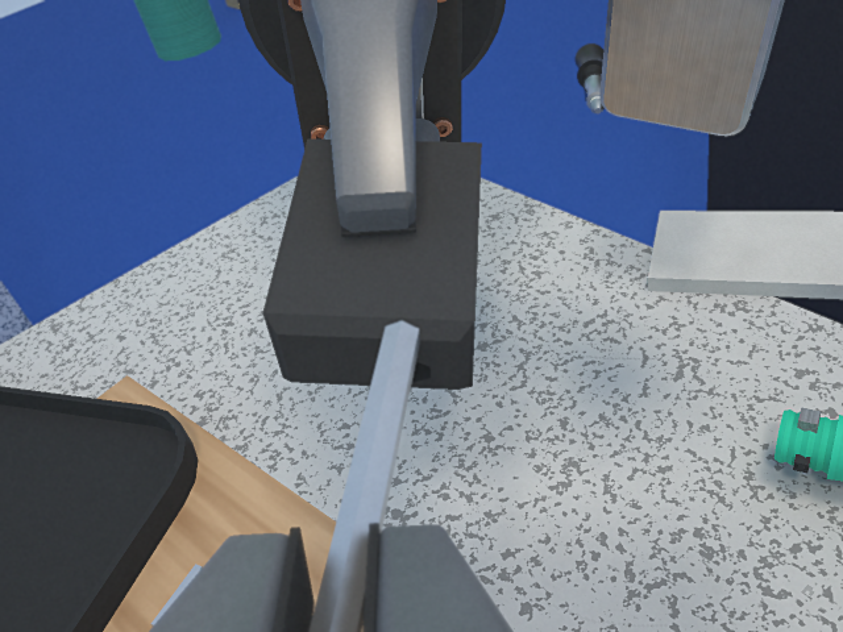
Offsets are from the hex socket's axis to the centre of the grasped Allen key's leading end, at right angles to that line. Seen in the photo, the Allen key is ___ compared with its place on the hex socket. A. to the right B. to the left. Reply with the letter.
B
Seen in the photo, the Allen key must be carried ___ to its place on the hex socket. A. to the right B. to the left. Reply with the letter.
A
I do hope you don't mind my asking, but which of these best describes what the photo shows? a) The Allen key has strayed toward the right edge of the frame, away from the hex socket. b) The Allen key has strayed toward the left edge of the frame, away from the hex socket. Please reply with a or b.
b
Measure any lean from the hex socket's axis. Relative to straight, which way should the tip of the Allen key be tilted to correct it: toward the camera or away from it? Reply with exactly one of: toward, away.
toward
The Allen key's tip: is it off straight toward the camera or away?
Away, by 7°.
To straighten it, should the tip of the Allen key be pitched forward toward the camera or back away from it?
The tip should be pitched forward toward the camera.
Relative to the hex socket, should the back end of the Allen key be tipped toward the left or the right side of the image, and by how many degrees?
Toward the right side, 5 degrees
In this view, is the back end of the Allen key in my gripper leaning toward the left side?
Yes
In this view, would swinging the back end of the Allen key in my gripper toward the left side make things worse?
Yes
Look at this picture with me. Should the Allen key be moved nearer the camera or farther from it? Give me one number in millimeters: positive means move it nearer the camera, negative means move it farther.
-14.6 mm
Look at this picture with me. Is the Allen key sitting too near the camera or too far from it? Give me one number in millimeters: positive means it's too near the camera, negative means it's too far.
+14.6 mm
